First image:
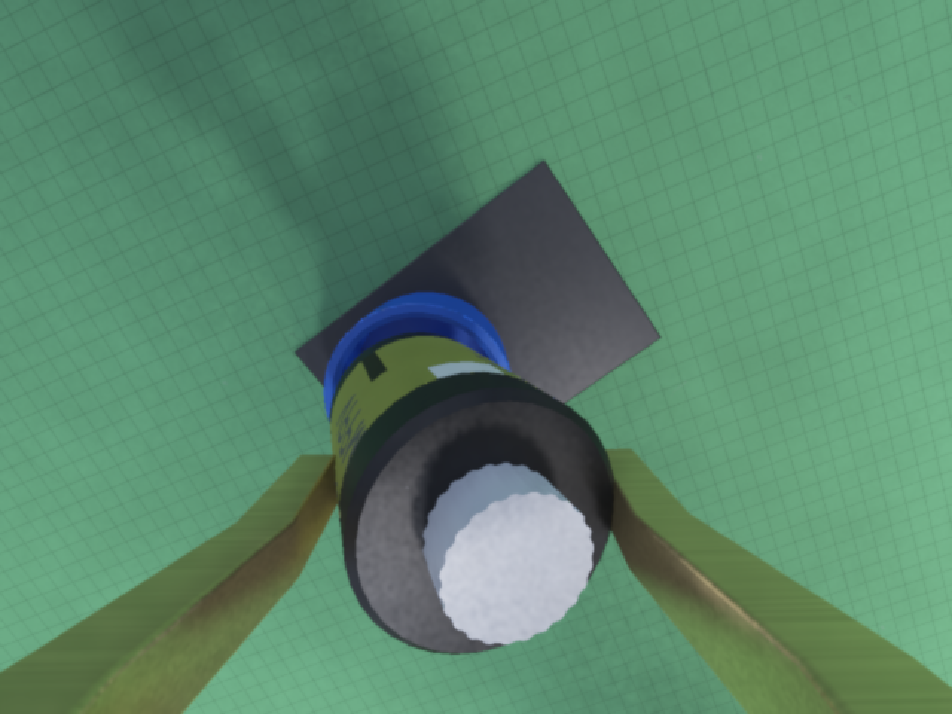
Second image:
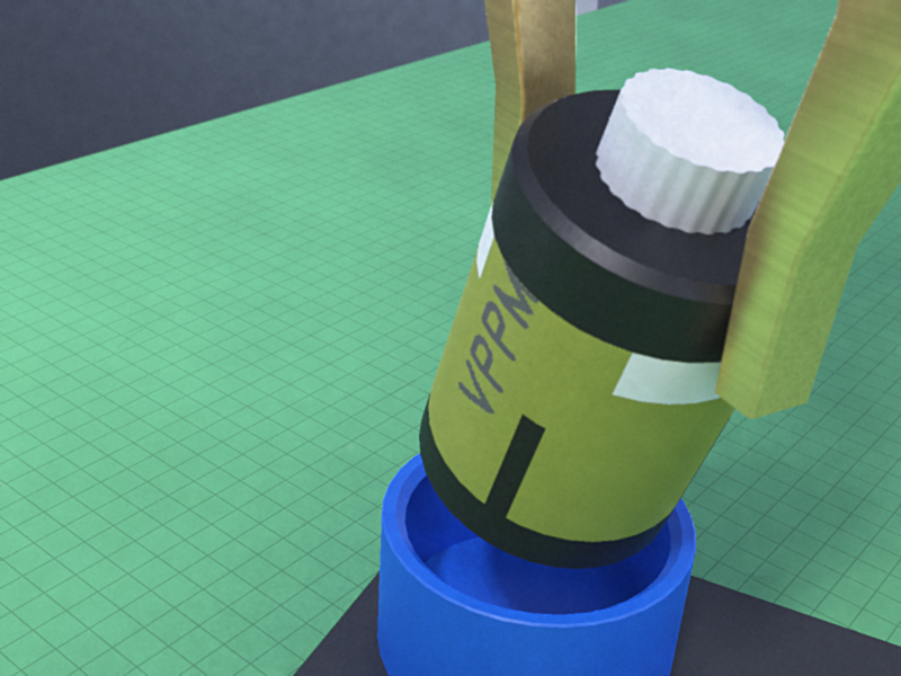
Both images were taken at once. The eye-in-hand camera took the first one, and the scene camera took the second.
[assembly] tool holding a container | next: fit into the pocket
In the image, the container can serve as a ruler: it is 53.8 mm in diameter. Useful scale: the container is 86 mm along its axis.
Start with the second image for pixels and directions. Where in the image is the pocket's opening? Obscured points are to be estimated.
[538, 514]
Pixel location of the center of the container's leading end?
[544, 462]
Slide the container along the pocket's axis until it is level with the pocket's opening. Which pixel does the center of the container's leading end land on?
[538, 516]
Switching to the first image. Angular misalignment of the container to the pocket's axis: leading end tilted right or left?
Left
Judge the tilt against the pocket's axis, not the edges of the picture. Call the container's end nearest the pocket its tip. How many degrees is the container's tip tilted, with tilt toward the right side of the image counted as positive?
-16°
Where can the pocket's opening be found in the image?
[419, 398]
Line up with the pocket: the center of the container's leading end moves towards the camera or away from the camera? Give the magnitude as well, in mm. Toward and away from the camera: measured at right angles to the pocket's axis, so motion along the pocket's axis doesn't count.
0.2 mm towards
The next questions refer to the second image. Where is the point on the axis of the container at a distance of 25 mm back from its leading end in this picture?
[582, 381]
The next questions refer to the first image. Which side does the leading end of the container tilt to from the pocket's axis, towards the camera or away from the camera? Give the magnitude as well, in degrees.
8 degrees away
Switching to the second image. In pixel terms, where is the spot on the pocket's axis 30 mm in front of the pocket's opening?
[552, 395]
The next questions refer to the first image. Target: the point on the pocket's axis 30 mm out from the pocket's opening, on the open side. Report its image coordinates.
[407, 431]
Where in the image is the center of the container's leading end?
[416, 413]
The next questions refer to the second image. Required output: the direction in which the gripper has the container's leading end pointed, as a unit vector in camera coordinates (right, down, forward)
[-0.23, 0.69, 0.69]
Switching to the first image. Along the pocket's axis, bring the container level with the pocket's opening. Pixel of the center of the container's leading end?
[421, 399]
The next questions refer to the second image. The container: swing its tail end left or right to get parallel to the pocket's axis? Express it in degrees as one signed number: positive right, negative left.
-12
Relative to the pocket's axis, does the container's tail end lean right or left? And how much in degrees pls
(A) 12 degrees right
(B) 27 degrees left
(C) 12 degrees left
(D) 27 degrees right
A
